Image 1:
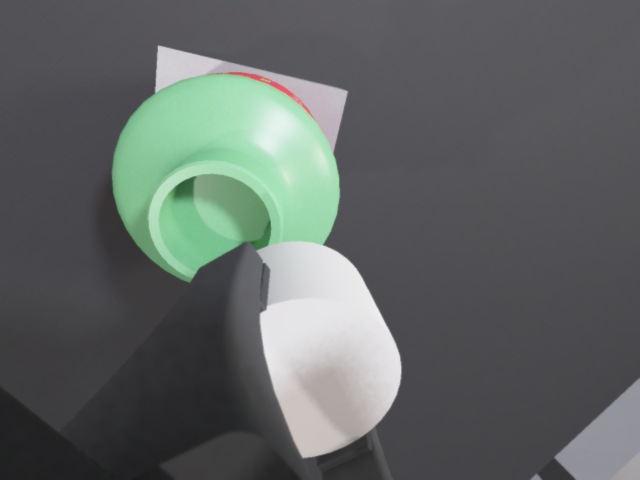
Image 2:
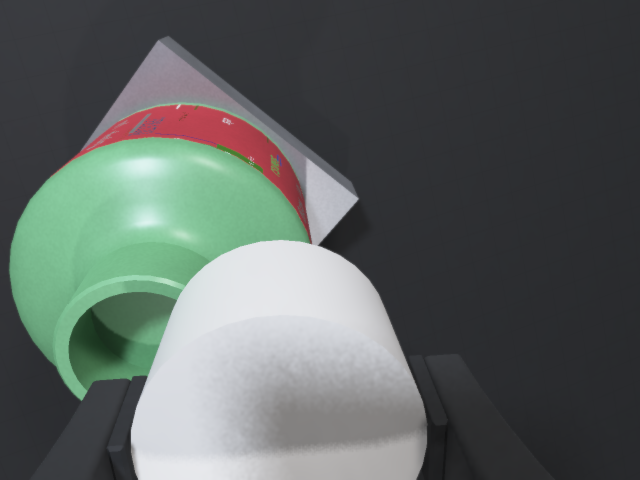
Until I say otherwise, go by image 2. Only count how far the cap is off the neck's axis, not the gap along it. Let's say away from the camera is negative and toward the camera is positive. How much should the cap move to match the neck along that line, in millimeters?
-14.2 mm

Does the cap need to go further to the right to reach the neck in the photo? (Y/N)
N

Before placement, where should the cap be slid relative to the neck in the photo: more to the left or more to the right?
It should be slid more to the left.

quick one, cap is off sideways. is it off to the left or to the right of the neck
to the right

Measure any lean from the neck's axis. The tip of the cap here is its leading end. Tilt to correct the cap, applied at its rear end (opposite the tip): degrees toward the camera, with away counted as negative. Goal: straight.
-3°

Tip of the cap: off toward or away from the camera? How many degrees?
Away, 3°

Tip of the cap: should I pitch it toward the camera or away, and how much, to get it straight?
Toward, 3°
